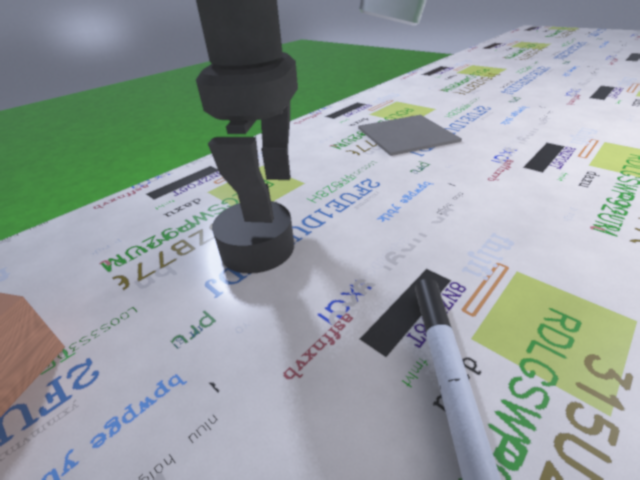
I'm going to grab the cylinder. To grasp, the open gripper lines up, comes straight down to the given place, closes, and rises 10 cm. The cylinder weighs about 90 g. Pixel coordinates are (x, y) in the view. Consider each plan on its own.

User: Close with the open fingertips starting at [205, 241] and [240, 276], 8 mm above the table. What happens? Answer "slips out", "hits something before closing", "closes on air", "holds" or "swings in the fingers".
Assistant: slips out

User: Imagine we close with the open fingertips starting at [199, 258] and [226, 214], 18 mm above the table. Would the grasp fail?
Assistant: Yes

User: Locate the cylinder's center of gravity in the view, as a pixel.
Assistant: [254, 234]
